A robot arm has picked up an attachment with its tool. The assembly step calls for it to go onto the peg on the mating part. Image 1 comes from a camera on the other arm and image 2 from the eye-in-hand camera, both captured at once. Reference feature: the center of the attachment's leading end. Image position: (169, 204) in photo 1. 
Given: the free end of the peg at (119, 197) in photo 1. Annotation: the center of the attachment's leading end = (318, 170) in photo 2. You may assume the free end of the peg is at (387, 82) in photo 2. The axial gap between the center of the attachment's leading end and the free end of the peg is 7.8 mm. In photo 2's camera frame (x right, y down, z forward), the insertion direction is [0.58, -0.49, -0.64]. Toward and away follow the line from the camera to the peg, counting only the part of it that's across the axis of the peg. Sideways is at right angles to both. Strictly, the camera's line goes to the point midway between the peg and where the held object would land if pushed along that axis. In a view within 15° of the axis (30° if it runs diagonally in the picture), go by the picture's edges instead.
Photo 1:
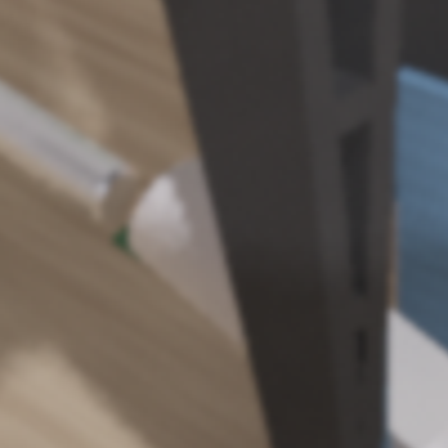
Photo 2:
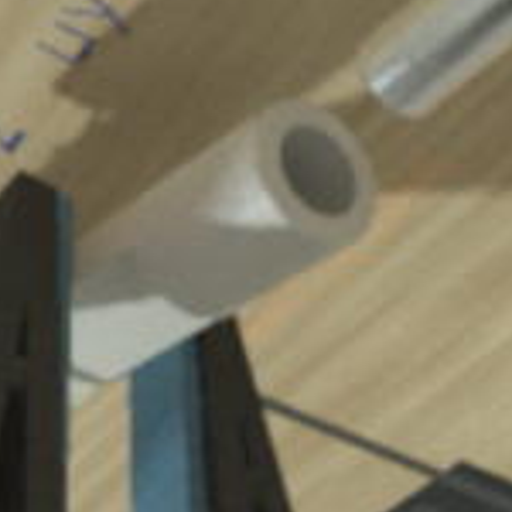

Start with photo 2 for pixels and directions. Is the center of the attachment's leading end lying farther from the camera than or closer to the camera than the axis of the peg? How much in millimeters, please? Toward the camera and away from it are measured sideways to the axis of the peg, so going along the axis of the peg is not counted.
Closer, 3.4 mm
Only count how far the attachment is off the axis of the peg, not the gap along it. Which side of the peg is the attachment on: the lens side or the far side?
the lens side
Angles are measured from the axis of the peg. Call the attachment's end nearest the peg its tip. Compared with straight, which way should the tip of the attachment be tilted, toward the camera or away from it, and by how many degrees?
Away from the camera, 7°
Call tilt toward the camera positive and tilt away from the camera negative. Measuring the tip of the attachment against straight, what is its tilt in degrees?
+7°
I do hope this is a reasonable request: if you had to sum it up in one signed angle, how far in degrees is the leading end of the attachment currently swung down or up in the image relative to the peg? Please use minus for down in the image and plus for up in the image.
-5°
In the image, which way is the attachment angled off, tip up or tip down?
Tip down
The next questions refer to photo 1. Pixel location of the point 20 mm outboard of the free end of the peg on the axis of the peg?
(253, 288)
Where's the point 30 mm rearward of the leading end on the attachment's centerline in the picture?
(387, 387)
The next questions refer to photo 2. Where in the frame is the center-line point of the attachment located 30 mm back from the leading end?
(106, 305)
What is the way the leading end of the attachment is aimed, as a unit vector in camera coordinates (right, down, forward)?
[0.57, -0.37, -0.73]
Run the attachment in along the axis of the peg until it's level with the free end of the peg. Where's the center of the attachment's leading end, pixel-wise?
(386, 115)
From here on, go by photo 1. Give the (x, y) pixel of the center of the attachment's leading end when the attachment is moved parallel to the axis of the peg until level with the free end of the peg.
(119, 171)
